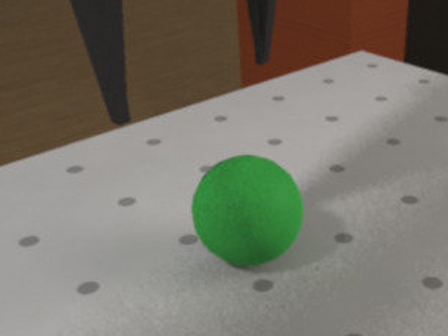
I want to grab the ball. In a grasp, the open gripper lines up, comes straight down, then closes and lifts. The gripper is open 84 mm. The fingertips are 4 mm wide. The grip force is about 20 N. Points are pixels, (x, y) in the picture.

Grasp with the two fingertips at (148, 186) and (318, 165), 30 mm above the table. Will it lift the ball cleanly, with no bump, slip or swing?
No
